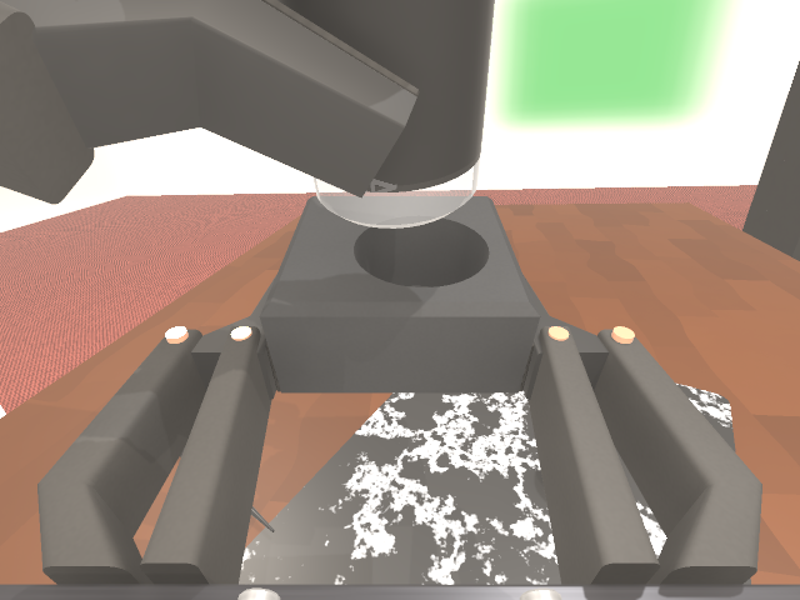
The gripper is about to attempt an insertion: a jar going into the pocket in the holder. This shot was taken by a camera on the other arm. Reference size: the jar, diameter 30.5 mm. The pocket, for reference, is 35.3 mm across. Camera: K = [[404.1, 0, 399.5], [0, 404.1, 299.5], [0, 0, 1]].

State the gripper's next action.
Tilt the jar's rear end 3° to the right and 6° away from the viewer, pivoting on its leading end. Move the jar 5.6 mm to the right and 17.3 mm away from the viewer. Then slide it straight in.

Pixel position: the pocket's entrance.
(421, 247)

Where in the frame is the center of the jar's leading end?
(397, 189)

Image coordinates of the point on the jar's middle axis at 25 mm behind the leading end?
(387, 37)

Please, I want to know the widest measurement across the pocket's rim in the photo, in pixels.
135 px

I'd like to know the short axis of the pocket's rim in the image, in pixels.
71 px

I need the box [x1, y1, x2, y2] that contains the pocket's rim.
[353, 216, 489, 287]

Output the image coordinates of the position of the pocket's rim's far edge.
(420, 215)

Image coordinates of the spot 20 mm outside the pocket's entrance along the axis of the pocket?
(423, 172)

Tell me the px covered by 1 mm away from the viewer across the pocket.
2.0

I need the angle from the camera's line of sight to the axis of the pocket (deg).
59°

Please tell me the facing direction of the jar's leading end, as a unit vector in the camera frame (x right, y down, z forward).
[0.05, 0.72, 0.70]

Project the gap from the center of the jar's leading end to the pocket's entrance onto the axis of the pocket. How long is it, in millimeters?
23.3 mm

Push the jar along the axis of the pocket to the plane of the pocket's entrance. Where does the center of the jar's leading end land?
(397, 286)
